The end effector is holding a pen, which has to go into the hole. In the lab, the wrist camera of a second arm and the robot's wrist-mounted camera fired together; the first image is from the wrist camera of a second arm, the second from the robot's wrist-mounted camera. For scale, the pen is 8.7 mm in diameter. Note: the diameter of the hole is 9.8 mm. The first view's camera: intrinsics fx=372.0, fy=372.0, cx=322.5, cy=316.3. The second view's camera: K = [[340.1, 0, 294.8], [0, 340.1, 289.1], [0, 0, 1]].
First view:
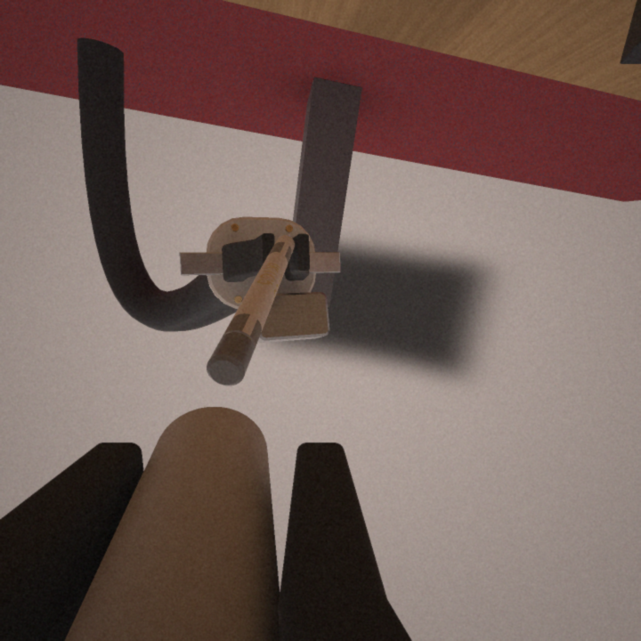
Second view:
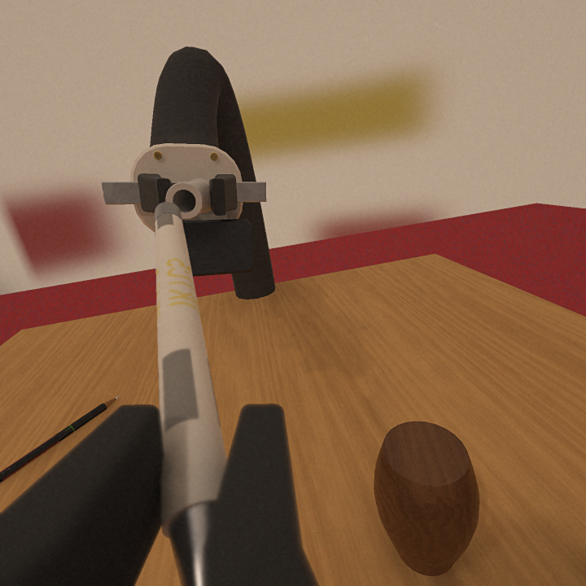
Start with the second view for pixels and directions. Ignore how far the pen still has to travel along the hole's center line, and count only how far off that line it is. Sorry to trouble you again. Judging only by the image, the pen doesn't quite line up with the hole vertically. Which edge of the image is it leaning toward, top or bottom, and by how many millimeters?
Bottom, 2.2 mm
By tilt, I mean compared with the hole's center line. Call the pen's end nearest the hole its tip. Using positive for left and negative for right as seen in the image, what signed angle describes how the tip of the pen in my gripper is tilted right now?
12.9°
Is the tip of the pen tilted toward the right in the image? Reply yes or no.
no
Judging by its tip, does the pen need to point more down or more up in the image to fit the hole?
down
